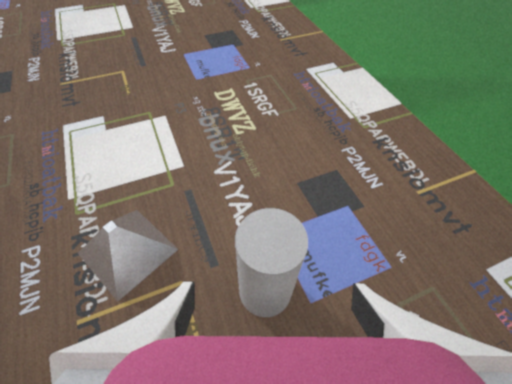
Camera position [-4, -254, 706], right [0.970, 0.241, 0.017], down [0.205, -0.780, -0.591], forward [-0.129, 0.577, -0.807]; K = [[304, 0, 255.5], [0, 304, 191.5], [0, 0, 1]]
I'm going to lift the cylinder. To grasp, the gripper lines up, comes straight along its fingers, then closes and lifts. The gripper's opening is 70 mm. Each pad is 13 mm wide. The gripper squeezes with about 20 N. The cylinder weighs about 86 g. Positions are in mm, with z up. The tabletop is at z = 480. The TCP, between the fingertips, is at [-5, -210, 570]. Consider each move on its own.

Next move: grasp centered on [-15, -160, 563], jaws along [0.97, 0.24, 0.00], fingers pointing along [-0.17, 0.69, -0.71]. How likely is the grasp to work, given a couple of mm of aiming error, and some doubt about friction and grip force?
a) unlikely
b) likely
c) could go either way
c

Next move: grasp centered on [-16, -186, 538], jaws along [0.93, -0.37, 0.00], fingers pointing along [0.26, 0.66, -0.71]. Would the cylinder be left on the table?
No.

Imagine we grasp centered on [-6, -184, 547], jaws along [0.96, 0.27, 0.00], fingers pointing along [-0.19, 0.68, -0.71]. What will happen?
It's held firmly, and lifts cleanly.
